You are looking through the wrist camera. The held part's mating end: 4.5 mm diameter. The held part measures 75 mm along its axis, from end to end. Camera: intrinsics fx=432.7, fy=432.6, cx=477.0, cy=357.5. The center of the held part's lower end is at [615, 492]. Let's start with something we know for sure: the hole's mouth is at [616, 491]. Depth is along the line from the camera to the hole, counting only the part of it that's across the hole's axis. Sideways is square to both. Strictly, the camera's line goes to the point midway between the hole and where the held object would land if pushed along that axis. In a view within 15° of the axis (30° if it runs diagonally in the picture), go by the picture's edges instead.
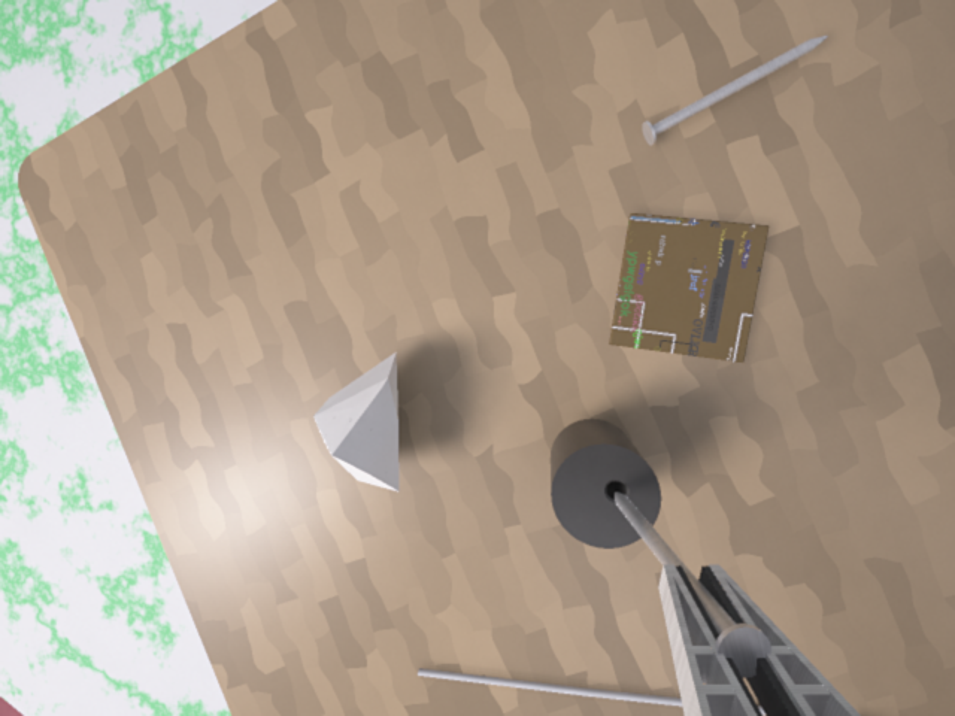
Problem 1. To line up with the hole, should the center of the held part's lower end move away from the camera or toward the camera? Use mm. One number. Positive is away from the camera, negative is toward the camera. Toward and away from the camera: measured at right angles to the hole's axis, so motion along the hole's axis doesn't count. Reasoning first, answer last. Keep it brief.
Tip at [615, 492], hole at [616, 491]
Gap along the axis ≈ 1.9 mm
Pushed straight in, it lands at [614, 491]
Its miss has a component of 0.9 px toward the camera
Scale that way ≈ 2.77 px/mm
Offset = 0.9 / 2.77 = 0.3 mm
Answer: +0.3

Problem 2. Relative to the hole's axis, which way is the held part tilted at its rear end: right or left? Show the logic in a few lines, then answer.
Tip at [615, 492]
50 mm back along its center line: [680, 573]
If it were straight, that would be at [647, 568]
The difference has a component of 29.1 px right
At about 4.21 px/mm, that's 29.1 / 4.21 = 6.9 mm
Its rear end leans asin(6.9 / 50) = 8° that way, so its tip points left
Answer: Right

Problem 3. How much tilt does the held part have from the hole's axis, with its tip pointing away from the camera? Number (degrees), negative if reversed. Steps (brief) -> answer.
Tip at [615, 492]
50 mm back along its center line: [680, 573]
If it were straight, that would be at [647, 568]
The difference has a component of 17.0 px away from the camera
At about 4.12 px/mm, that's 17.0 / 4.12 = 4.1 mm
Its rear end leans asin(4.1 / 50) = 5° that way, so its tip points toward the camera
Answer: -5

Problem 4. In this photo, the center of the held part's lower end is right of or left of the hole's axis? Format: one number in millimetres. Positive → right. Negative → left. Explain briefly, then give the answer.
Tip at [615, 492], hole at [616, 491]
Gap along the axis ≈ 1.9 mm
Pushed straight in, it lands at [614, 491]
Its miss has a component of 1.9 px left
Scale that way ≈ 2.81 px/mm
Offset = 1.9 / 2.81 = 0.7 mm
Answer: -0.7

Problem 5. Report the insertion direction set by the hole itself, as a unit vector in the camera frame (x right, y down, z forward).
[0.16, -0.06, 0.99]

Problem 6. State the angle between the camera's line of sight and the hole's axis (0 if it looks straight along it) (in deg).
22°

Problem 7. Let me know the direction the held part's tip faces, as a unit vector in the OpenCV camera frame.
[0.00, -0.08, 1.00]
